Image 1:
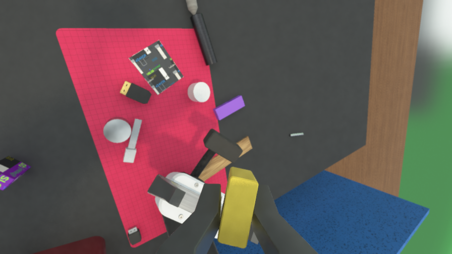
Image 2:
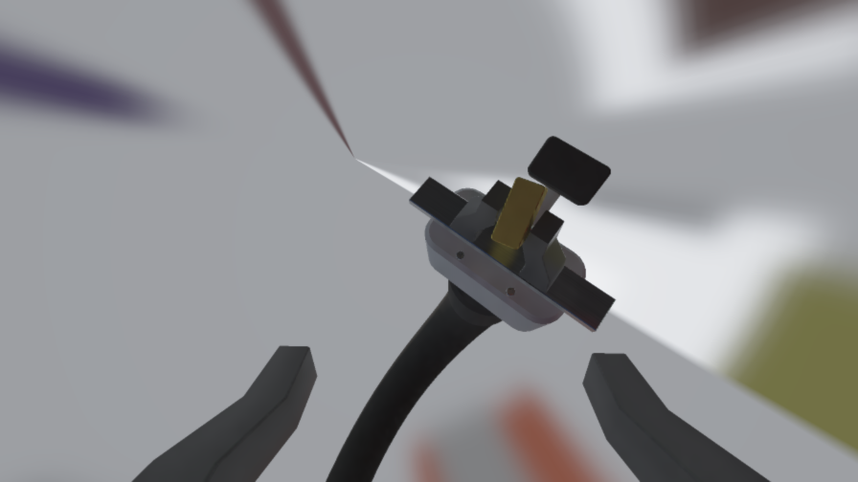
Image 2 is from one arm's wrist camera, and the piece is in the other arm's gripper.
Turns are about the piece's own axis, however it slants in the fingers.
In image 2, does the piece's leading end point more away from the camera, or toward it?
Toward

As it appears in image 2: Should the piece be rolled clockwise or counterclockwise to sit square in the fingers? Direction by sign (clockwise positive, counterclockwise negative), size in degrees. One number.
11.3

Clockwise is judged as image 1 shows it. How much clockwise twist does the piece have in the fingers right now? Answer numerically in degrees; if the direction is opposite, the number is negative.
11.3

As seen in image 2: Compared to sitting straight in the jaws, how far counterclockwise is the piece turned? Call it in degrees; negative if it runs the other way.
11.3
